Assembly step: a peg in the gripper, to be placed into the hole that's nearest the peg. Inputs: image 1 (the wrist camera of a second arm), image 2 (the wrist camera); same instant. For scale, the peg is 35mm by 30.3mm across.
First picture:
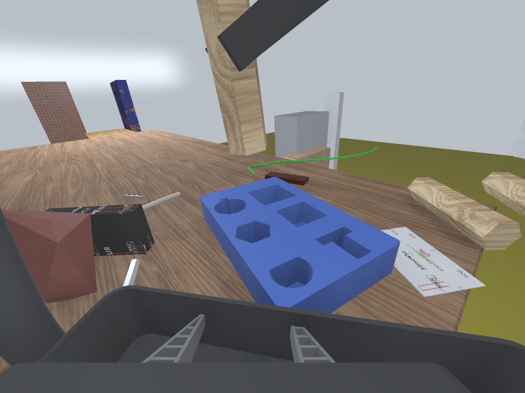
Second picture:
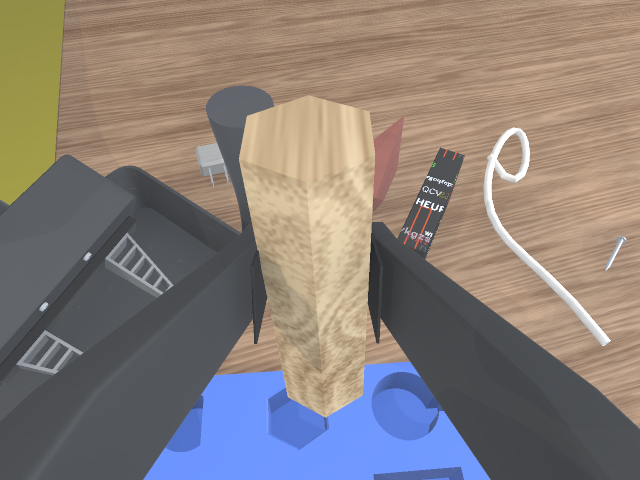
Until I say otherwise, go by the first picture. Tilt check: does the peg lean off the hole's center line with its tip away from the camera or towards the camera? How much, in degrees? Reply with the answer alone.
5° away
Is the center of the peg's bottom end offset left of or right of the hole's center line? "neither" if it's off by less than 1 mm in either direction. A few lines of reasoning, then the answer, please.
Tip at x=249, y=148, hole at x=253, y=230
Gap along the axis ≈ 75.2 mm
Pushed straight in, it lands at x=255, y=221
Its miss has a component of 3.0 px right
Scale that way ≈ 1.01 px/mm
Offset = 3.0 / 1.01 = 3.0 mm
Answer: right
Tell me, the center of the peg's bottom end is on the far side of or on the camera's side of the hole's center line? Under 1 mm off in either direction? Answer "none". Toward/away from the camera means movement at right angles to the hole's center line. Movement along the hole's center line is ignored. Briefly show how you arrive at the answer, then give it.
The first picture: tip at x=249, y=148, hole at x=253, y=230
The second picture: tip at x=325, y=376, hole at x=297, y=412
Let g be the gap along the axis, d the offset away from the first picture's camera, and s the offset to the right in the first picture
s ≈ 2.9 mm
In the first picture it looks 70.7 mm out along the axis: 0.82 g + 0.57 d = 70.7
In the second picture it looks 12.7 mm across the axis (right is positive): 0.9 d - 0.44 s = 12.7
Solving: g = 75.4 mm, d = 15.5 mm
Answer: far side
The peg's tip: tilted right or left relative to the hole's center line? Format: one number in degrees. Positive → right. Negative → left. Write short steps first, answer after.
Tip at x=249, y=148
50 mm back along its center line: x=238, y=84
If it were straight, that would be at x=243, y=83
The difference has a component of 5.3 px left
At about 1.32 px/mm, that's 5.3 / 1.32 = 4.0 mm
Its top leans asin(4.0 / 50) = 5° that way, so its tip points right
Answer: 5
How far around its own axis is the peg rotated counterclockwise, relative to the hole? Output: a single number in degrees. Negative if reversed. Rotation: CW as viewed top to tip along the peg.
-4
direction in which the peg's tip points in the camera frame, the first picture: [0.13, 0.85, 0.52]
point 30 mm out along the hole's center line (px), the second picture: x=295, y=394
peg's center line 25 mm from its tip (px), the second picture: x=322, y=344
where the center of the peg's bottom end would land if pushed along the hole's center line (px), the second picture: x=321, y=428
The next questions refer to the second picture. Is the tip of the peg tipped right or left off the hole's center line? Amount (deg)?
3° right
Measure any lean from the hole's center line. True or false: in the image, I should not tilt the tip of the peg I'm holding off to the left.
False
